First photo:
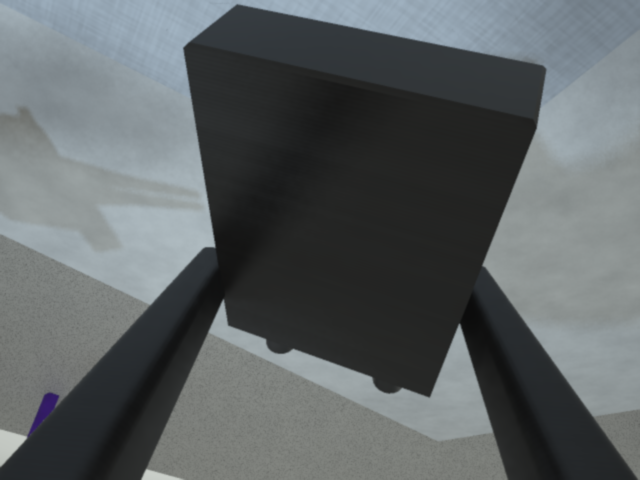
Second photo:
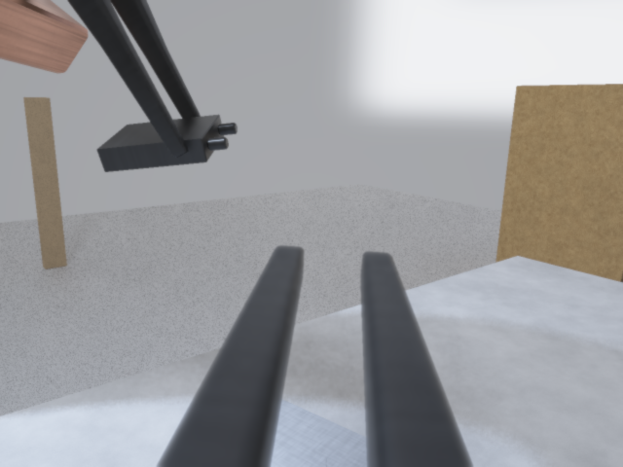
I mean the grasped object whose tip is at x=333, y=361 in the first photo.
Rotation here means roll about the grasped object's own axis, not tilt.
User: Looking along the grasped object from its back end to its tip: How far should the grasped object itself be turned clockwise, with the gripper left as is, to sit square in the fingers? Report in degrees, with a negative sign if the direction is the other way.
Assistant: -17

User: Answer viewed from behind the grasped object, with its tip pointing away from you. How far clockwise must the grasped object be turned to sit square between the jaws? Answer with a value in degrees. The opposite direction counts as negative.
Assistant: -17

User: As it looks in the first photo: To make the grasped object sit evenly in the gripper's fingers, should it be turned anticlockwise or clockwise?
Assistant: anticlockwise

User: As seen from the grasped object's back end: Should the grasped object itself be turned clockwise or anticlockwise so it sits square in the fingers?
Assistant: anticlockwise
